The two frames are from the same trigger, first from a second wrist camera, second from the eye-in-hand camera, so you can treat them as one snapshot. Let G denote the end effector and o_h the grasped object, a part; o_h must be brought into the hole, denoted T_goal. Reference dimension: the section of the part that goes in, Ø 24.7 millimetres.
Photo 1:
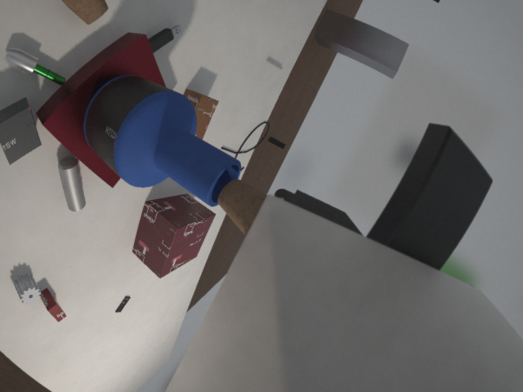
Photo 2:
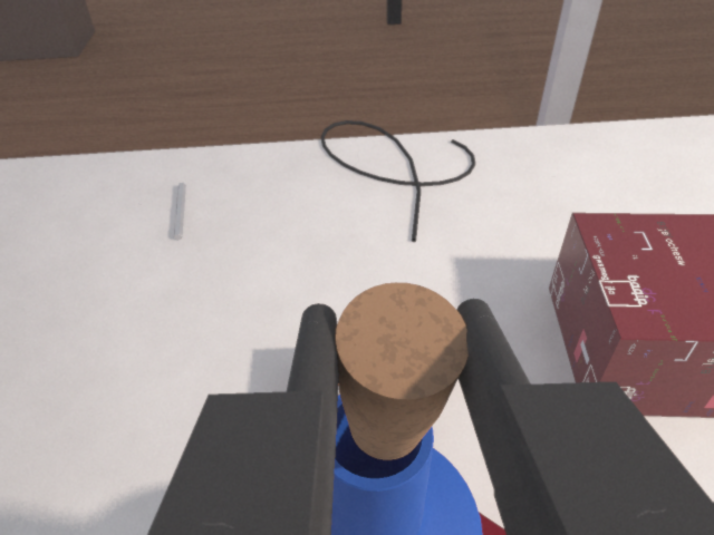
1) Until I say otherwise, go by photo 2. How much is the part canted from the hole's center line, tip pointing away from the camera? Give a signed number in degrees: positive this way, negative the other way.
10
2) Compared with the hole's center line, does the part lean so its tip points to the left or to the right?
left
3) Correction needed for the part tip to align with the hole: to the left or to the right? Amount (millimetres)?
left, 3.0 mm
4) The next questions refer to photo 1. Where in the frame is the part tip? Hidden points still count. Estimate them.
x=230, y=192
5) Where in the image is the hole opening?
x=225, y=184
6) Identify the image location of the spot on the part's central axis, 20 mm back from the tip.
x=255, y=213
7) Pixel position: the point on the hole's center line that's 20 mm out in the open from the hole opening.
x=253, y=201
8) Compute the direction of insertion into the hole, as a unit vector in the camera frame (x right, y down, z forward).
[-0.83, -0.51, 0.22]
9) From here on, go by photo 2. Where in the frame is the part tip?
x=386, y=423
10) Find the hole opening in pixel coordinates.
x=374, y=432
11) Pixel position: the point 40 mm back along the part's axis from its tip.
x=399, y=349
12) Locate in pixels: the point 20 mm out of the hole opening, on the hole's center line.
x=374, y=389
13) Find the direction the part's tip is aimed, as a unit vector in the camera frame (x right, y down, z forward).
[-0.03, 0.60, 0.80]
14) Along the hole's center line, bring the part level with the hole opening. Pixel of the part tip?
x=385, y=433
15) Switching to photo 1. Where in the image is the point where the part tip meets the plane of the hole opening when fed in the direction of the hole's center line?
x=223, y=188
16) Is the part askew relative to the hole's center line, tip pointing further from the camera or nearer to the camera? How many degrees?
further, 8°
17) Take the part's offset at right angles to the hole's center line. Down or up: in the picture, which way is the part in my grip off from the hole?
down
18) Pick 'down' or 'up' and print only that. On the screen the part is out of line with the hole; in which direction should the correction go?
up
